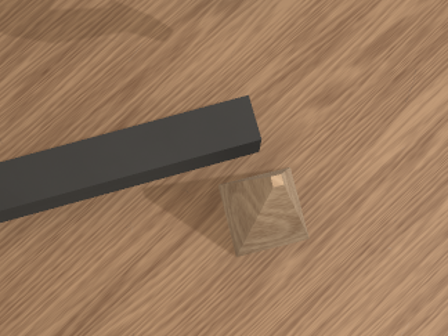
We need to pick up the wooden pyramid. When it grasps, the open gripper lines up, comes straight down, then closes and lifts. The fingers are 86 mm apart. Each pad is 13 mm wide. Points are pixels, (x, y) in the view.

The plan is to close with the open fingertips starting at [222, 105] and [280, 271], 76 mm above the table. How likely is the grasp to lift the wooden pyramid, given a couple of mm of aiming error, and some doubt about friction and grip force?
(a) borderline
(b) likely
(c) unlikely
b
